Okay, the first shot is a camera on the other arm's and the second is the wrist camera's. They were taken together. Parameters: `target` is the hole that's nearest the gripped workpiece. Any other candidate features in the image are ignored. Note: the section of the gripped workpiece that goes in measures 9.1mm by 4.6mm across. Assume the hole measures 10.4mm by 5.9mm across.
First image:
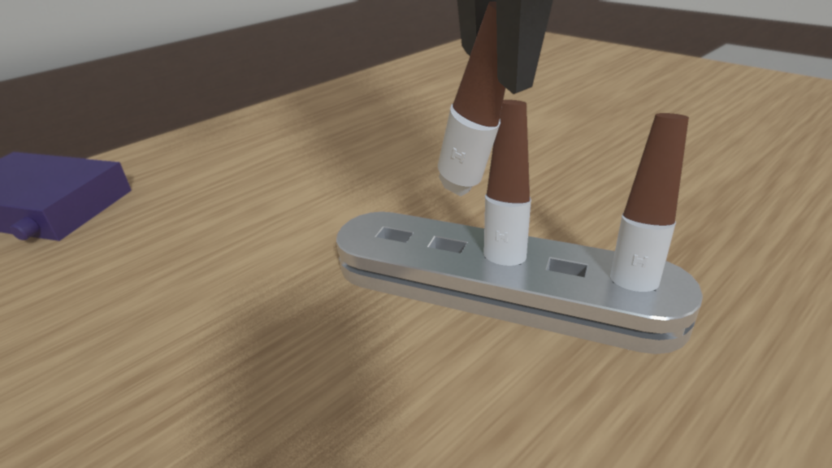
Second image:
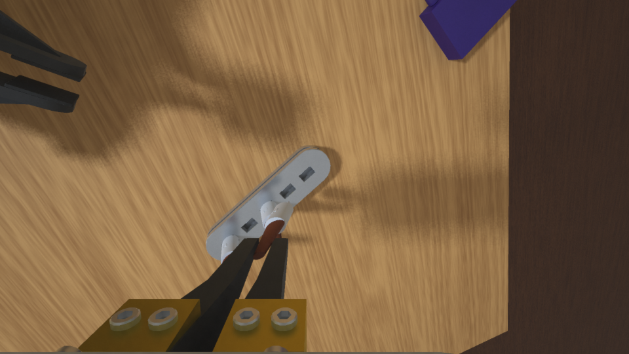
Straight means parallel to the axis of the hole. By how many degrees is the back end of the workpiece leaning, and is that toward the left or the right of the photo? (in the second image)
21°, toward the left.
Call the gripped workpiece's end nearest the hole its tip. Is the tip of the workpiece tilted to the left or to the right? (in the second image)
The tip is tilted to the right.
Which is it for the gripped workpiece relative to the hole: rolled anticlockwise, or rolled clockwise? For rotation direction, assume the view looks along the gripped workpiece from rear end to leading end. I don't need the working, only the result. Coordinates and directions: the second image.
clockwise
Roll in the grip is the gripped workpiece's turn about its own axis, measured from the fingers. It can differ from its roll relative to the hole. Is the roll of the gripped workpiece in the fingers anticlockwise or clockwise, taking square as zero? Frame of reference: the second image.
anticlockwise
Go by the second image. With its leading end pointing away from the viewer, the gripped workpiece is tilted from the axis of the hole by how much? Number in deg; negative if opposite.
8
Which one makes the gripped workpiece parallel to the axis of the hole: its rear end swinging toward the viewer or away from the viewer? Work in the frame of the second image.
away
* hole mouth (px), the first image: [447, 244]
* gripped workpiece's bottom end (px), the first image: [454, 189]
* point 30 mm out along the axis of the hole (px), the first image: [445, 154]
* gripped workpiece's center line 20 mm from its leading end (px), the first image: [469, 136]
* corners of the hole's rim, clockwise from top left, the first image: [435, 236], [466, 242], [460, 252], [428, 246]
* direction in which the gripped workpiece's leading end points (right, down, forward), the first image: [-0.12, 0.59, 0.80]
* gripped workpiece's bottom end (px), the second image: [286, 204]
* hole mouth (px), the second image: [287, 191]
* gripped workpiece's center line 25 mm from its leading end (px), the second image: [276, 224]
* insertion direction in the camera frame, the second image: [-0.25, -0.32, 0.91]
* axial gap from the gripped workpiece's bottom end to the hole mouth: 21.1 mm
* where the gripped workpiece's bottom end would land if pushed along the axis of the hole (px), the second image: [281, 192]
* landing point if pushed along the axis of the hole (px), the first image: [455, 250]
